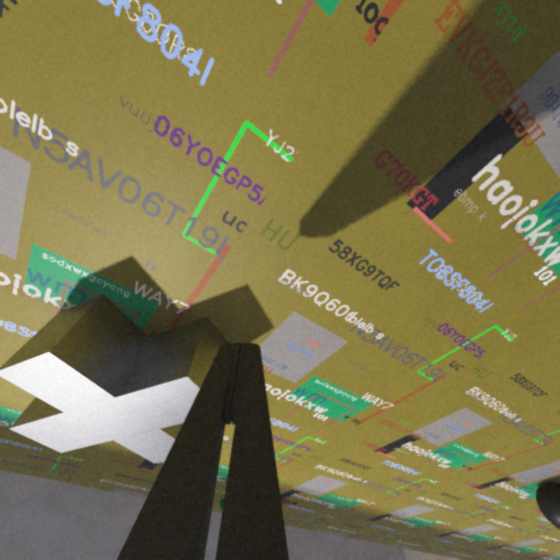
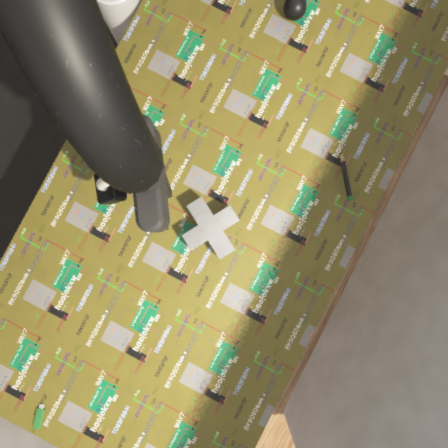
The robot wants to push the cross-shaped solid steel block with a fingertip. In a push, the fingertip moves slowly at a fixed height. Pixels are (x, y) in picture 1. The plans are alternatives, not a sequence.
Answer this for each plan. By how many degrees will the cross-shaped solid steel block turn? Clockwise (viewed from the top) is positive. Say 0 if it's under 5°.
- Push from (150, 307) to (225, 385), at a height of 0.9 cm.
43
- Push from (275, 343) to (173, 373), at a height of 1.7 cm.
0
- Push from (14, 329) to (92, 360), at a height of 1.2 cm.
16
